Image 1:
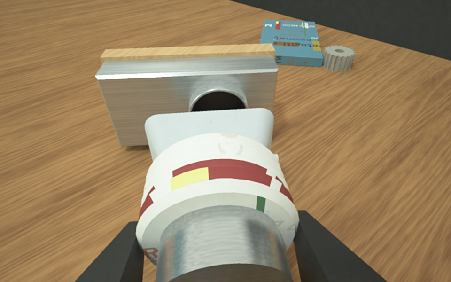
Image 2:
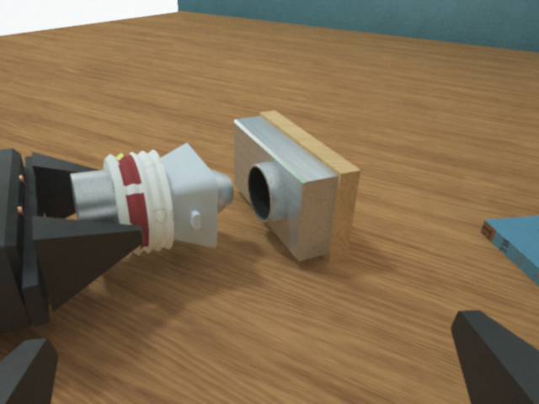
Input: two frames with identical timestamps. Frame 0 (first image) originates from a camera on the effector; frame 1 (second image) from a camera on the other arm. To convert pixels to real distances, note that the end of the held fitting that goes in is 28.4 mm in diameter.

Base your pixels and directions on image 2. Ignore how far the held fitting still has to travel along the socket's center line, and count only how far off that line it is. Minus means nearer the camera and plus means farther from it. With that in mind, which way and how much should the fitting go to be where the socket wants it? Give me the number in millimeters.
-3 mm
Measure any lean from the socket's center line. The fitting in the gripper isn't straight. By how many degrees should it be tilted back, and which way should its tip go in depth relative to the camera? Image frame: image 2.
3°, tip toward the camera
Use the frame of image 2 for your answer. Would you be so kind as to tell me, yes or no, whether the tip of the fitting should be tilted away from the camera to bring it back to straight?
No
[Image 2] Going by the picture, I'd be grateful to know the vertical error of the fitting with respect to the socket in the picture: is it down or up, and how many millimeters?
Up, 6 mm
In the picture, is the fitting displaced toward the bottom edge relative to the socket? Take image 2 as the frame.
No
